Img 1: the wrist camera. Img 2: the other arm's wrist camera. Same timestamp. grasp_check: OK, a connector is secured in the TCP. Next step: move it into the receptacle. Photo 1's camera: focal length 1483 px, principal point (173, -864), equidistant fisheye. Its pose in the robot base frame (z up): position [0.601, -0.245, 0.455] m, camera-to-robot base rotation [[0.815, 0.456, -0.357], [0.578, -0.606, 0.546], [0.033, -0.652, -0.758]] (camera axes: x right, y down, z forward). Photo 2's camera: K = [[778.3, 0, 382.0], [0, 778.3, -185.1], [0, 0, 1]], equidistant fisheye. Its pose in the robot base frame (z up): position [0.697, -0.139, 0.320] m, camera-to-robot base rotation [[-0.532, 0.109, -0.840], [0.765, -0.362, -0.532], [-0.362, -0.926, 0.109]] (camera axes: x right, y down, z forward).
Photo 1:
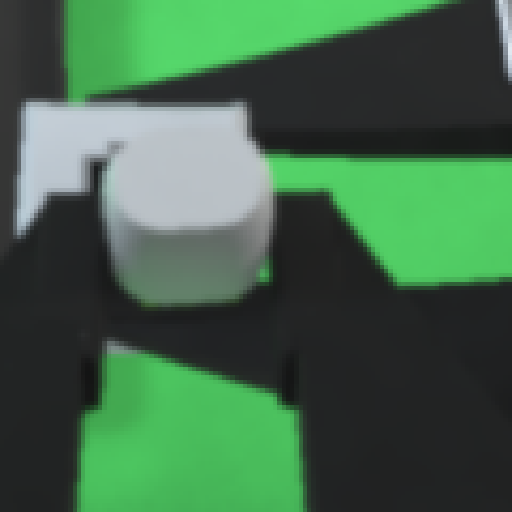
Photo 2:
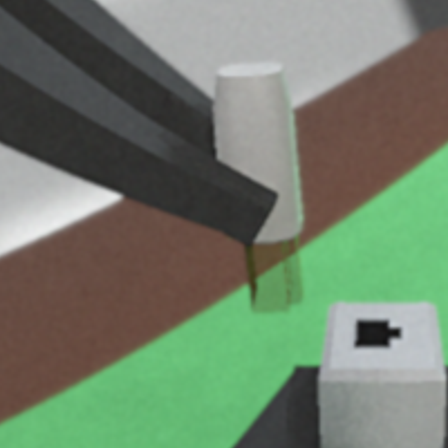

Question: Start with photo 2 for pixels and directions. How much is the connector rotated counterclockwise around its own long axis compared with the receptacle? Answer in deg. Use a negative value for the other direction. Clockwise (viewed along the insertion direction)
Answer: 4

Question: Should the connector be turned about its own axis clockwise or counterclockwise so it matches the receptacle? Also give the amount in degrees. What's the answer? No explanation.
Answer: Clockwise, 4°

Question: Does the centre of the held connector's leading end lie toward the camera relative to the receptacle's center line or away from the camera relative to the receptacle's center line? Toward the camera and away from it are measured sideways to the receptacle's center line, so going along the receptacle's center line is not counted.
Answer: Toward

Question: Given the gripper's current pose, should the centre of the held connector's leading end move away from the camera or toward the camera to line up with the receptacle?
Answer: Away

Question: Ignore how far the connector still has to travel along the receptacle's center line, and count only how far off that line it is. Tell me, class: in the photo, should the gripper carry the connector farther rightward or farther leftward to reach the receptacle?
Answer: It should carry it farther rightward.

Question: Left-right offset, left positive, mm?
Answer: 18 mm
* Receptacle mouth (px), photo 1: (133, 183)
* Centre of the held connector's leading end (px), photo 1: (189, 280)
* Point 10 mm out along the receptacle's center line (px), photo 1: (133, 156)
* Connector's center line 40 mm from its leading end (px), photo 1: (188, 190)
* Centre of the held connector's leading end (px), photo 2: (273, 300)
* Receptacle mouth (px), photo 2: (372, 333)
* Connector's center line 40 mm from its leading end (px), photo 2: (252, 95)
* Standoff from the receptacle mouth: 11 mm
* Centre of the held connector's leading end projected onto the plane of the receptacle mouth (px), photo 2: (275, 347)
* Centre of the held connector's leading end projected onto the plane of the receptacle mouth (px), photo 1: (187, 304)

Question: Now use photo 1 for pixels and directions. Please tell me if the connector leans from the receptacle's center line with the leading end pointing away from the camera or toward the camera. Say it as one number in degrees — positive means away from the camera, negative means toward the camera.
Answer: 4

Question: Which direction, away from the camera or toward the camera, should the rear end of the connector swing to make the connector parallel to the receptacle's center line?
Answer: Away
